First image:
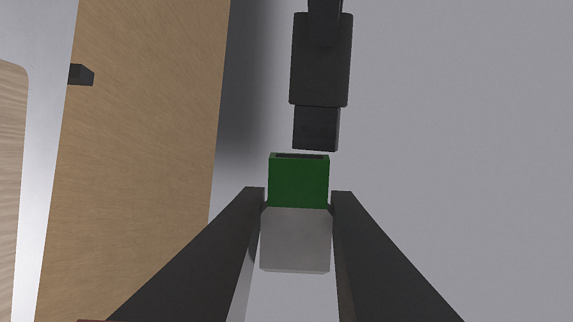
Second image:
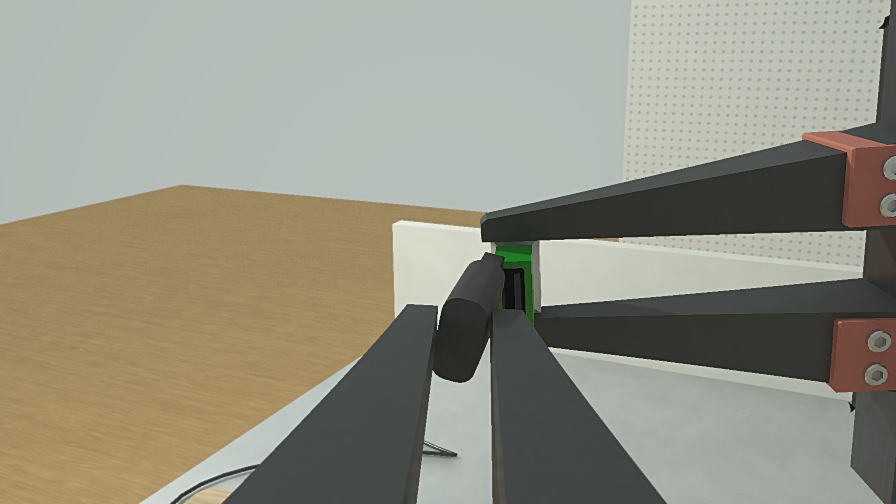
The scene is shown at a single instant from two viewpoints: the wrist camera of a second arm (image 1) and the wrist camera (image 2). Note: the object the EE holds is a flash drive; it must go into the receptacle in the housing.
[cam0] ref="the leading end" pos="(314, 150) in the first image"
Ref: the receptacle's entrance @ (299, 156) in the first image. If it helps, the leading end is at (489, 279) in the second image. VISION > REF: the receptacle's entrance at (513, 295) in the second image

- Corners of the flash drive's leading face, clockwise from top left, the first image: (291, 148), (295, 147), (338, 151), (334, 152)
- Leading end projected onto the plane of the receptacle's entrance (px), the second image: (489, 278)

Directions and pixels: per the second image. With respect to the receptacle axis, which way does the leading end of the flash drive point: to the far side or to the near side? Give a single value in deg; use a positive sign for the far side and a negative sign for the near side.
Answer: 0.0

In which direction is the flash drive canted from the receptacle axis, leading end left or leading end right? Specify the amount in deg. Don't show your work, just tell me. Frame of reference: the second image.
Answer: Right, 4.8°

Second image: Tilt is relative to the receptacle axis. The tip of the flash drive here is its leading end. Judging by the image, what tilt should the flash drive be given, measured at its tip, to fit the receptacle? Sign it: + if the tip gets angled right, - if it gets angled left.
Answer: -4.8°
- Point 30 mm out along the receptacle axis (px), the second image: (507, 350)
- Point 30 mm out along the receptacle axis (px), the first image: (304, 39)
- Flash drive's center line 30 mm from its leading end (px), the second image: (464, 328)
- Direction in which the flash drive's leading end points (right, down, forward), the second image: [0.20, -0.26, 0.94]

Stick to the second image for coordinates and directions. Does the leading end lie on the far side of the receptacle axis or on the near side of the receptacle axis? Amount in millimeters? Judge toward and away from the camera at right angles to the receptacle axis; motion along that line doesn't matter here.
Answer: Near side, 3 mm

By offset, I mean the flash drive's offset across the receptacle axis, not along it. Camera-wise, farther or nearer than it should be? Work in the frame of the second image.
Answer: Nearer
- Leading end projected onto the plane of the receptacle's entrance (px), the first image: (314, 153)
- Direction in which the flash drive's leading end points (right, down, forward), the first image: [-0.06, 0.99, 0.12]

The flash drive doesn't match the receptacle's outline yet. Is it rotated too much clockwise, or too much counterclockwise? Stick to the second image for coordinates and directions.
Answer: It's rotated too much clockwise.

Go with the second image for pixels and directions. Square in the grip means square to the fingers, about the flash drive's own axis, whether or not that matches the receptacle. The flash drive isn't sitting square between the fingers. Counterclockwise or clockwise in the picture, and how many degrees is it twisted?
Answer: Clockwise, 8.7°
